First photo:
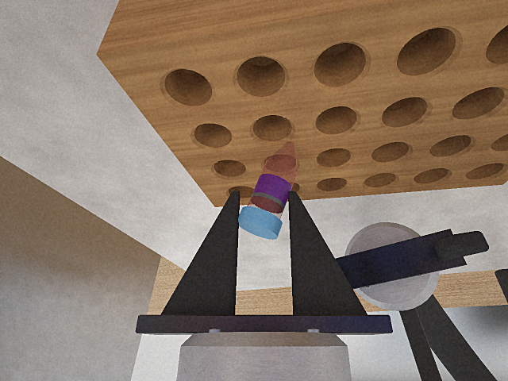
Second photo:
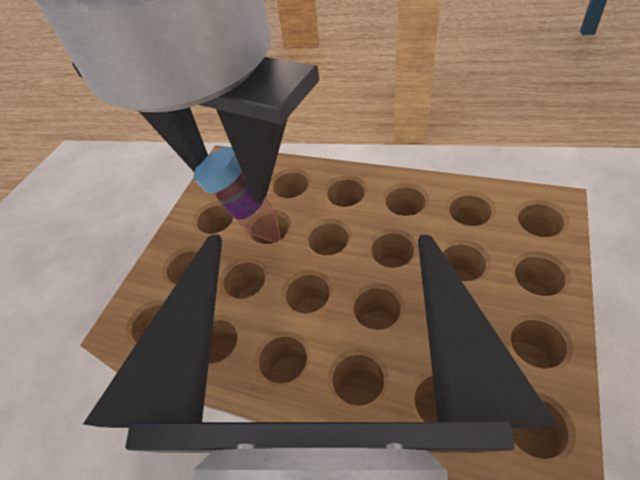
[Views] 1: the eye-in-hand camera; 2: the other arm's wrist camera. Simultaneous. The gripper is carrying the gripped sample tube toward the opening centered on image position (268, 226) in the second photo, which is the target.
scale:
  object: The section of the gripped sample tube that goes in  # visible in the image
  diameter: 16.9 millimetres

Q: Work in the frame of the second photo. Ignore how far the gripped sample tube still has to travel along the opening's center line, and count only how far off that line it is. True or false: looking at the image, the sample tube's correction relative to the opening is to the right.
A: False
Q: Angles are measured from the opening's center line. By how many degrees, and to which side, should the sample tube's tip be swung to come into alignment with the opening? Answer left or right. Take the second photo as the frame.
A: 17.1 degrees, left
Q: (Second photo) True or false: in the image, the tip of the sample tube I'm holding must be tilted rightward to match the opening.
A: False
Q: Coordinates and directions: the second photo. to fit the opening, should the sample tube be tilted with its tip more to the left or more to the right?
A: left
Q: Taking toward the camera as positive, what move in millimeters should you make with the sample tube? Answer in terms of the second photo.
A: -12.0 mm
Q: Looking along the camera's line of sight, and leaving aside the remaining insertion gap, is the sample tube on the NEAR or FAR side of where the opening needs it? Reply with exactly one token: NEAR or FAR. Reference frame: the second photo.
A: NEAR
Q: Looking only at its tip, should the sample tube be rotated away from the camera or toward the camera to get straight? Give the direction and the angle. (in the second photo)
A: Away from the camera, 12.3°
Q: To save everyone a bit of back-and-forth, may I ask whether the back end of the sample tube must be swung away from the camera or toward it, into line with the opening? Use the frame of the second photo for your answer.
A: Toward
